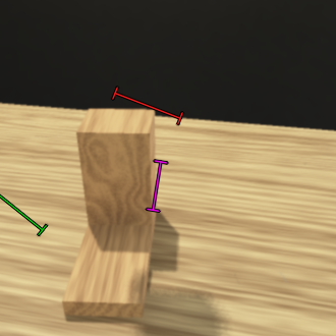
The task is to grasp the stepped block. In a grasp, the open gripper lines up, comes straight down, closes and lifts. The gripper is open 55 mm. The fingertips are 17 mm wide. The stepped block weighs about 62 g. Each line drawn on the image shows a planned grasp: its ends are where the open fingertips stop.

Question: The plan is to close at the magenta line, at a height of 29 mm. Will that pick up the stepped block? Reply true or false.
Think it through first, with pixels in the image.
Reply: Open fingertips: (153, 210) and (160, 161)
Way in: clear.
The fingers overlap it by 37 mm from their tips.
Width at the pads: 32 mm
Once gripped, the pads press on it head-on.
Weight: about 62 g
Center of mass: (119, 192), 20 mm horizontally from the middle of where it's gripped
The pads can hold that.
Answer: true
